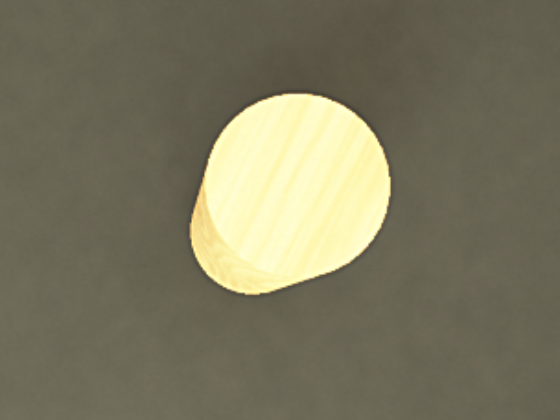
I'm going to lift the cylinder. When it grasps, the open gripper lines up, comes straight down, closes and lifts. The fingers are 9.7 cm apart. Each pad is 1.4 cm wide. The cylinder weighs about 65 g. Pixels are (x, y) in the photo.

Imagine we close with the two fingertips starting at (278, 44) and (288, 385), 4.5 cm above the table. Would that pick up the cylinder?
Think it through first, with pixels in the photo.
Way in: clear.
The fingers overlap it by 2.4 cm from their tips.
Width at the pads: 4.4 cm
Once gripped, the pads press on it head-on.
Weight: about 65 g
Center of mass: (271, 212), 0.1 cm horizontally from the middle of where it's gripped
The pads can hold that.
Answer: Yes
